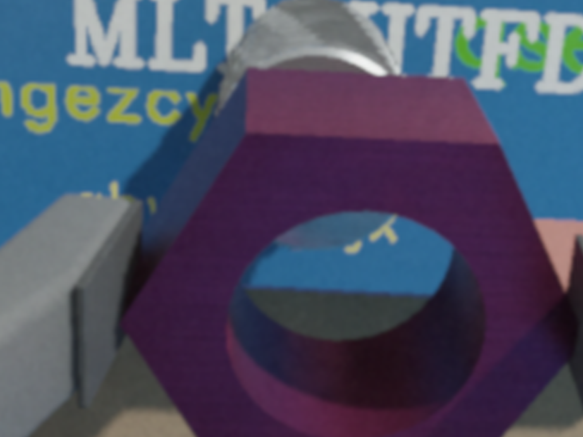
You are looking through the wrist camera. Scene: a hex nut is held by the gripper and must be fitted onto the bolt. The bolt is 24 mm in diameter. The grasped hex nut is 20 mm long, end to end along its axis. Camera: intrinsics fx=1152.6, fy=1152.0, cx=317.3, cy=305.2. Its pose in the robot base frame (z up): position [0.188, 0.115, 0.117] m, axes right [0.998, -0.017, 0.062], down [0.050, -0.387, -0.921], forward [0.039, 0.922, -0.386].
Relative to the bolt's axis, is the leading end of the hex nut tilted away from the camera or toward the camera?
toward
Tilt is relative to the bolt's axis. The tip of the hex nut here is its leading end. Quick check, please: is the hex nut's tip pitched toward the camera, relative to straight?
Yes
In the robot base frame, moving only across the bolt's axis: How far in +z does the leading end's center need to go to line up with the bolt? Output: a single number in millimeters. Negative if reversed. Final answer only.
9
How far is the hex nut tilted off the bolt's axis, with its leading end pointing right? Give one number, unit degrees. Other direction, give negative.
-1
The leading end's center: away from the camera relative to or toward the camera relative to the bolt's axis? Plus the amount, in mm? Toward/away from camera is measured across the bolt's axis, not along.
away, 9 mm
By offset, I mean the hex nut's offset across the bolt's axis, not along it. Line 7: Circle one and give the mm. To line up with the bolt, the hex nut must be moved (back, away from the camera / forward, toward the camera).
Forward, toward the camera, 9 mm
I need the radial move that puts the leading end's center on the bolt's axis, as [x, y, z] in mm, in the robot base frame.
[-3.4, 0.0, 8.9]
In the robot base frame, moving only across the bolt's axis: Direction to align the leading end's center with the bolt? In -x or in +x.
-x
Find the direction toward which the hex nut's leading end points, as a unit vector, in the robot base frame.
[-0.04, 1.00, 0.08]
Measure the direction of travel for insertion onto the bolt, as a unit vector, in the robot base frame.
[0.00, 1.00, 0.00]
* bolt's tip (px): x=316, y=154
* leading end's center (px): x=342, y=242
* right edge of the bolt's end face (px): x=415, y=145
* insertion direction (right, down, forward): [-0.02, -0.39, 0.92]
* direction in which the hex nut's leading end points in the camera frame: [-0.05, -0.46, 0.89]
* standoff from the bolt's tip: 3 mm
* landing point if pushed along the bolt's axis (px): x=341, y=233
